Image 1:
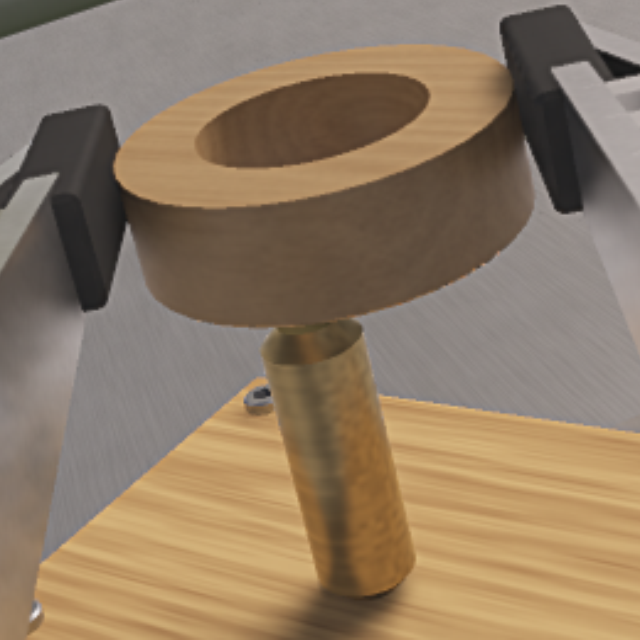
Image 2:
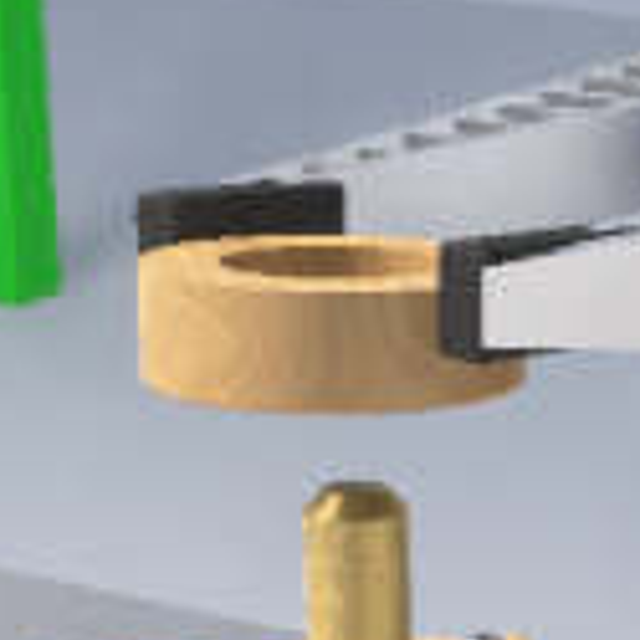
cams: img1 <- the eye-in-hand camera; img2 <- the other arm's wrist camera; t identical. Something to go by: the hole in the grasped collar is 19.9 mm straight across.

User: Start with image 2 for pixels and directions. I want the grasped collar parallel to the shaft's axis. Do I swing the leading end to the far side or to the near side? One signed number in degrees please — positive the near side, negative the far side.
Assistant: -1
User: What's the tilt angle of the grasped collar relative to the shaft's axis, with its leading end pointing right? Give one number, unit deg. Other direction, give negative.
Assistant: -1
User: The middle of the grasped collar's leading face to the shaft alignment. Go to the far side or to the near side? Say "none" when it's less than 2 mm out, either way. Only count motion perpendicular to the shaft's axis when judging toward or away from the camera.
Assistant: near side
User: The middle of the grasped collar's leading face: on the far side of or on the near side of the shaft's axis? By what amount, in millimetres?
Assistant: far side, 5.0 mm
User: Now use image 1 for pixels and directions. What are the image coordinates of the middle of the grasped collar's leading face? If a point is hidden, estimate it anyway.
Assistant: [337, 229]
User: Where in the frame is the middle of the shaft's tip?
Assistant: [306, 319]
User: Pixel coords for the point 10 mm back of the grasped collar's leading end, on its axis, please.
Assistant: [311, 120]
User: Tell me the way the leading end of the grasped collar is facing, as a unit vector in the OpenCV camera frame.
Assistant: [0.22, 0.93, 0.29]
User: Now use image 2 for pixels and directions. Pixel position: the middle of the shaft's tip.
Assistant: [354, 487]
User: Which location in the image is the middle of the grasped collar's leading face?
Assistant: [335, 378]
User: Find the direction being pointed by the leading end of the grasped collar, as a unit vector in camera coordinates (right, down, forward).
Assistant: [-0.03, 0.95, 0.31]
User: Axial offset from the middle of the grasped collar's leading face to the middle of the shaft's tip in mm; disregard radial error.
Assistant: 8.7 mm
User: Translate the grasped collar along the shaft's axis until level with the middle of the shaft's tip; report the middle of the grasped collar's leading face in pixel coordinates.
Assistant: [339, 474]
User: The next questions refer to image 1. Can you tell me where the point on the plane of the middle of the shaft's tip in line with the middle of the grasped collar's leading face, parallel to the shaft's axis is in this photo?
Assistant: [359, 320]
